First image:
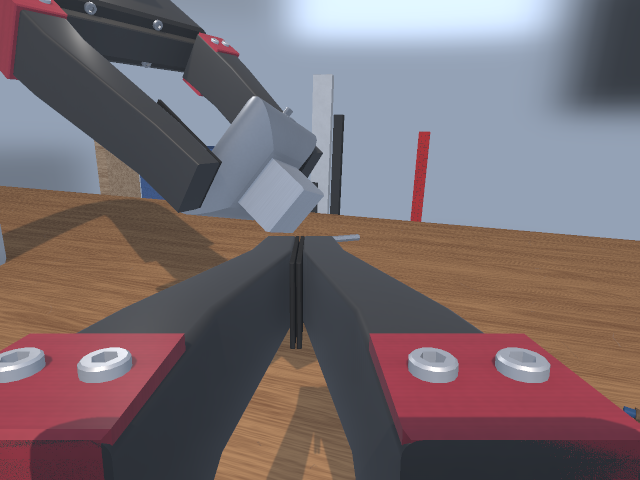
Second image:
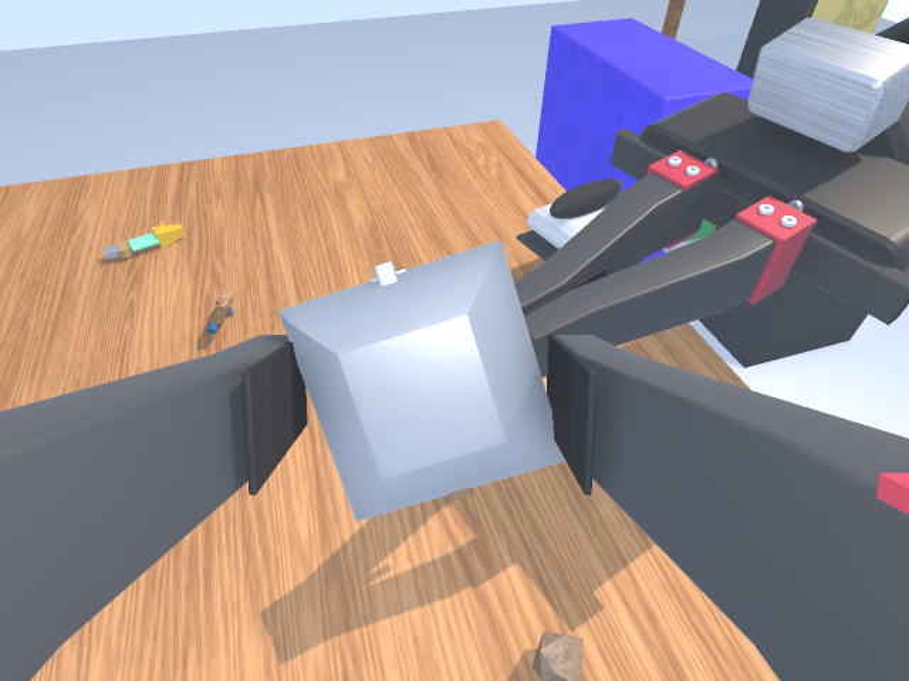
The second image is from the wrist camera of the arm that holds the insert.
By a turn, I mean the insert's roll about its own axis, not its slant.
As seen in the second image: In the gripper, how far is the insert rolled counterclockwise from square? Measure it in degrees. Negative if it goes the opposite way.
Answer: 18
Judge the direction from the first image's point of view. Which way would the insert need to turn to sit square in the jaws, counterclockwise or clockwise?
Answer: Counterclockwise
